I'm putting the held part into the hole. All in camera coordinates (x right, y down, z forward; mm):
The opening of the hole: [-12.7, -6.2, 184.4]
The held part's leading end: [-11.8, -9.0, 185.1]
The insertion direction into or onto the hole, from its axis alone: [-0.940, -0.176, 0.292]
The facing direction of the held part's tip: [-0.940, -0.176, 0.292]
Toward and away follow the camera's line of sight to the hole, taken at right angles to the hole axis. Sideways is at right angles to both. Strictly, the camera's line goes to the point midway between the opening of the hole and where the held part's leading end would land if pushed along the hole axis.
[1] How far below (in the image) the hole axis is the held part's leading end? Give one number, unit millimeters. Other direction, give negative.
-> -3

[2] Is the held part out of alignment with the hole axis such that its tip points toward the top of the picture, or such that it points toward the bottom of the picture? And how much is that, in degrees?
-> 0°

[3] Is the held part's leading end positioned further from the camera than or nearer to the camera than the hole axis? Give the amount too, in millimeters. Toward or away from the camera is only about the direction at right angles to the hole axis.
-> further, 1 mm
